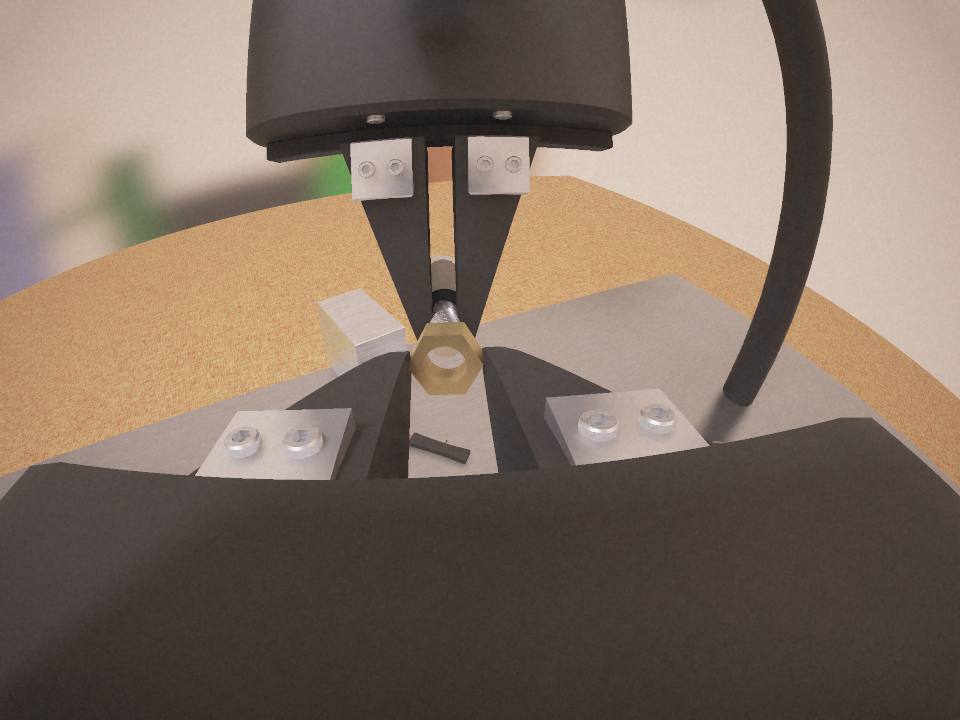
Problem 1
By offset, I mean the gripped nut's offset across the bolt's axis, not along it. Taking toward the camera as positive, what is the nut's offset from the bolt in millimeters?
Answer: 3 mm

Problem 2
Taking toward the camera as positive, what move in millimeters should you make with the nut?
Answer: -3 mm

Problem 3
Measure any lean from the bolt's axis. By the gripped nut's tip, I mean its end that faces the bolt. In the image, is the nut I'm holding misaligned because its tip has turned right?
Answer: Yes

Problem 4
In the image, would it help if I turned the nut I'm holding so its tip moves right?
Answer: No

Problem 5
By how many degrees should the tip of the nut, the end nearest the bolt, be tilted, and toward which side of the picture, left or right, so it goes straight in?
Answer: 5° to the left
